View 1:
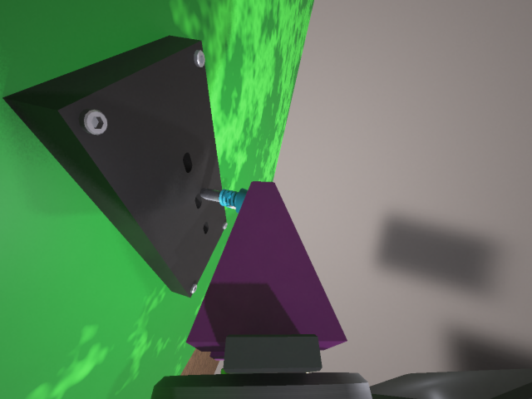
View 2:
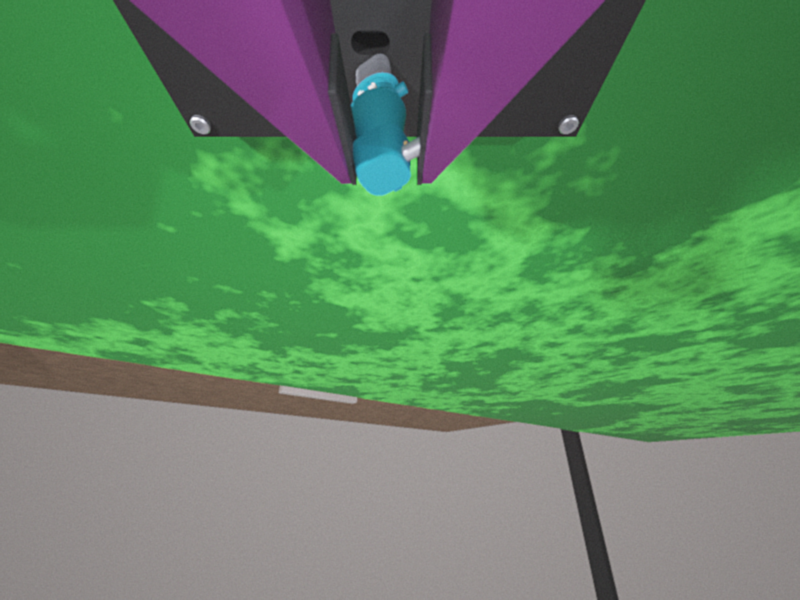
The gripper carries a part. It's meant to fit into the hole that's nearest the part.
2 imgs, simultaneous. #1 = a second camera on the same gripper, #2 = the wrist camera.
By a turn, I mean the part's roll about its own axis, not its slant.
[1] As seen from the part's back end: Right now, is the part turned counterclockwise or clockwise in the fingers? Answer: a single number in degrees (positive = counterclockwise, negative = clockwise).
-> 29

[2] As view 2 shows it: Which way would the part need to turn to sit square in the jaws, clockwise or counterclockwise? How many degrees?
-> 29° clockwise

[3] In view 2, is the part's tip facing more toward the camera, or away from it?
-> Away

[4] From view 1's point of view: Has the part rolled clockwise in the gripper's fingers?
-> No
